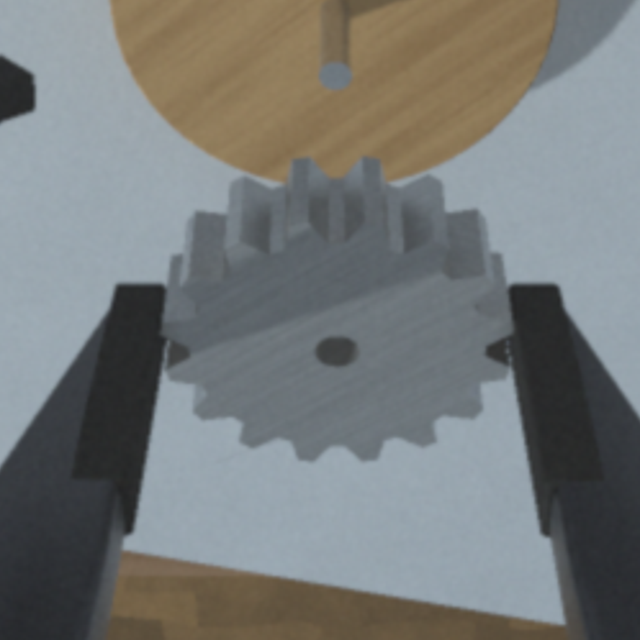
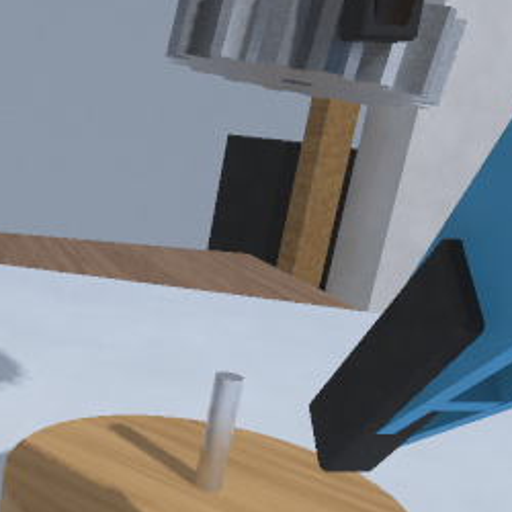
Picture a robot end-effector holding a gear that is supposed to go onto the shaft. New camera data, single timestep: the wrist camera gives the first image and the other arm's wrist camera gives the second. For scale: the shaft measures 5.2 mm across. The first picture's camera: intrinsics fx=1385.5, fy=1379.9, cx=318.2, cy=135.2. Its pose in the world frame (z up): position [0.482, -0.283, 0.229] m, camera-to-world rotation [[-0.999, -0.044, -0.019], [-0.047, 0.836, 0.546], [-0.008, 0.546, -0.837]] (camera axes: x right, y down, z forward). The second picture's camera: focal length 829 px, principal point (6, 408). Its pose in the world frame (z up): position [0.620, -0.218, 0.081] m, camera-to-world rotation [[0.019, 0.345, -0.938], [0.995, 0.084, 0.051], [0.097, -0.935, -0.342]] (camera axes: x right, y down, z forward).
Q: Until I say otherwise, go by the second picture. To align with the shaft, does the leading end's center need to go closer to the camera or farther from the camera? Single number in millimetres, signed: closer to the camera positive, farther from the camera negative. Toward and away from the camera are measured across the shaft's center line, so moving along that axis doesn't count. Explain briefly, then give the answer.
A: The second picture: leading end at (296, 82), shaft at (229, 376)
The first picture: leading end at (336, 283), shaft at (335, 76)
Let g be the gap along the axis, d the offset away from the second picture's camera, and s the offset to the right in the second picture
s ≈ 1.2 mm
In the second picture it looks 48.9 mm out along the axis: 0.96 g + 0.27 d = 48.9
In the first picture it looks 0.1 mm across the axis (right is positive): 0.93 d - 0.37 s = 0.1
Solving: g = 50.8 mm, d = 0.6 mm
Final answer: 0.6

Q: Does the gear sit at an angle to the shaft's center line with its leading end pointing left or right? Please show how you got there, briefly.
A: Leading end at (296, 82)
10 mm back along its center line: (315, 16)
If it were straight, that would be at (309, 15)
The difference has a component of 5.7 px right
At about 6.56 px/mm, that's 5.7 / 6.56 = 0.9 mm
Its tail end leans asin(0.9 / 10) = 5° that way, so its leading end points left
Final answer: Left

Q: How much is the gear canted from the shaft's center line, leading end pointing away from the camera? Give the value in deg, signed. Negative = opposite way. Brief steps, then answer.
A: If it were straight, the gear would be seen about 93° from end-on
It's seen about 95° from end-on
Its tail end leans 95 - 93 = 2° farther from the camera, so its leading end points closer to the camera
Final answer: -2

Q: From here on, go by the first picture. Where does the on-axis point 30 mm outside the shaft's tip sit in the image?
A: (335, 184)

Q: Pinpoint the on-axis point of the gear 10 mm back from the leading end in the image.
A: (337, 340)

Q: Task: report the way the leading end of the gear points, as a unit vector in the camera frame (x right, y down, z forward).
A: [0.00, -0.62, 0.78]

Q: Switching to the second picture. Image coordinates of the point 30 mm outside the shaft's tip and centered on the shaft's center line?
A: (262, 210)

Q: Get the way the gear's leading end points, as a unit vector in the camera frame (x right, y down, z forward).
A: [-0.19, 0.93, 0.33]

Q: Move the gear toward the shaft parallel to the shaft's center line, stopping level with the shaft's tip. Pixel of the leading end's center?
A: (236, 376)

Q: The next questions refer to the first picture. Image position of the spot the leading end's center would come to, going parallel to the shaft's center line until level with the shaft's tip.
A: (335, 83)
